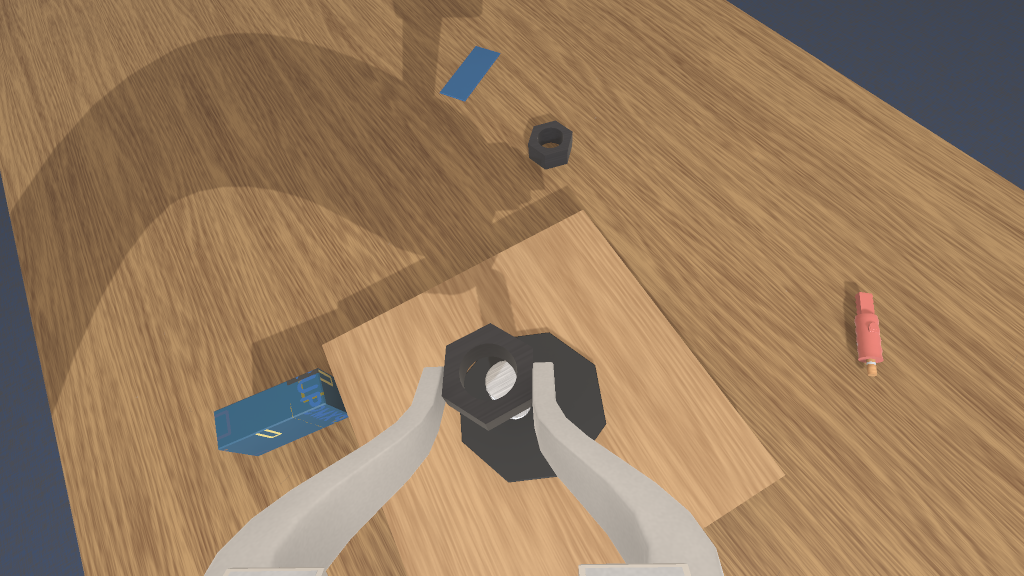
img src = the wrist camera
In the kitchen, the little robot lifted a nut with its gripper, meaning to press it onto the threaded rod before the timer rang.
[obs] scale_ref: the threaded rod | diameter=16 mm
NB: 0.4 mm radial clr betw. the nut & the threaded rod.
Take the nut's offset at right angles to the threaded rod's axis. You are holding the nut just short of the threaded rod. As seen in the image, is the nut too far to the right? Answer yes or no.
No
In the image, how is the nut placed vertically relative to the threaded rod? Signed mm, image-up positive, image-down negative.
-7.2 mm
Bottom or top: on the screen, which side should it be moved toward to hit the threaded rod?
top
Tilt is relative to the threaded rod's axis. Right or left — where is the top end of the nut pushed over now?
It is pushed over to the right.
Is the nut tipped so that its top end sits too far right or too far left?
right
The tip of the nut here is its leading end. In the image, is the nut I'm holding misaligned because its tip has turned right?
No
